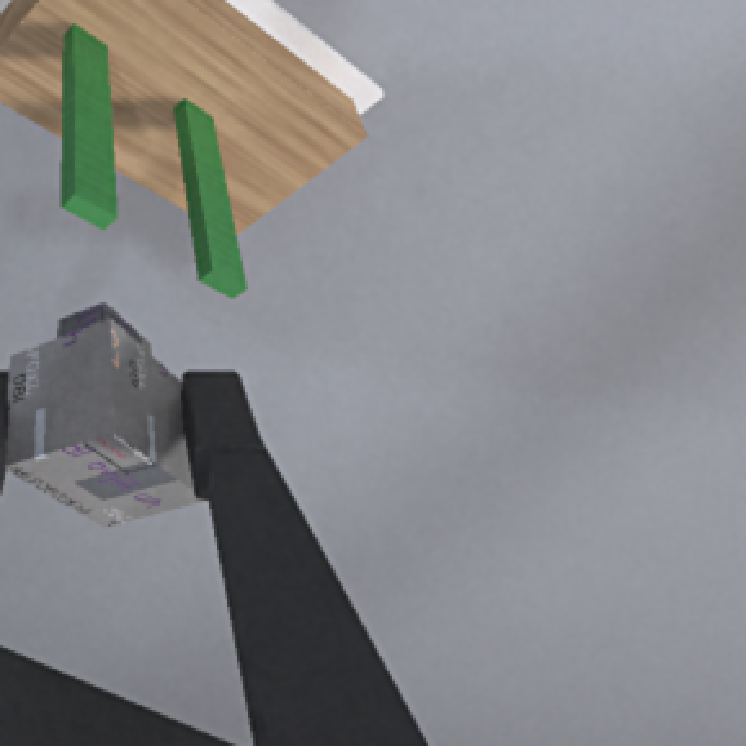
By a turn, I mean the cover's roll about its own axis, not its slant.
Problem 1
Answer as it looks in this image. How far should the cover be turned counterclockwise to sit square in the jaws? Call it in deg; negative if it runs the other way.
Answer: -32

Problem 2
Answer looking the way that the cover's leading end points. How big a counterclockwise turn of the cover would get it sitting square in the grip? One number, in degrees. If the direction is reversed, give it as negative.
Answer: -32

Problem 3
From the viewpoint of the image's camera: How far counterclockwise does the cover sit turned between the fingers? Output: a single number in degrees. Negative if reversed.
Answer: +32

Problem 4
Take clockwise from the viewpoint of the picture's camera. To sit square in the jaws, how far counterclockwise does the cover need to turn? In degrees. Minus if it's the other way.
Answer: -32
